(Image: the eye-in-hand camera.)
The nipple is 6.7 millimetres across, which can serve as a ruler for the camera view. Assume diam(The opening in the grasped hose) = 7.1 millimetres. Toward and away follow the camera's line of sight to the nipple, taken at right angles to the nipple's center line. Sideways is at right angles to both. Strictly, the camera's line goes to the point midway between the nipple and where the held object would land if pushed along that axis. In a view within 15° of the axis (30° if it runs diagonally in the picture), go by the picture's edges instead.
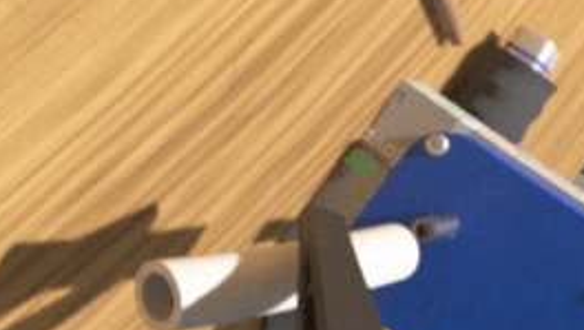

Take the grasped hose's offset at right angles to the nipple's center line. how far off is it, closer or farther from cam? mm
closer, 2 mm

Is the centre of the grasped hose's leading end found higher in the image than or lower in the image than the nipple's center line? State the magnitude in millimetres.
lower, 3 mm

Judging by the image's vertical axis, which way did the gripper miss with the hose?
Down

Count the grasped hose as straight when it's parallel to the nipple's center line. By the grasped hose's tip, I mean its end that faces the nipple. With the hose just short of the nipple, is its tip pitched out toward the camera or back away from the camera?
Out toward the camera
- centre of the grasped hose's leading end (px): x=394, y=251
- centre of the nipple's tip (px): x=423, y=230
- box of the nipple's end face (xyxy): [411, 218, 435, 242]
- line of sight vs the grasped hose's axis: 38°
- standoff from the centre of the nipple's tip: 25 mm
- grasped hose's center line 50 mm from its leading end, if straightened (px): x=255, y=284
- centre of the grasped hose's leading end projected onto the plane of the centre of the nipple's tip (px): x=435, y=240
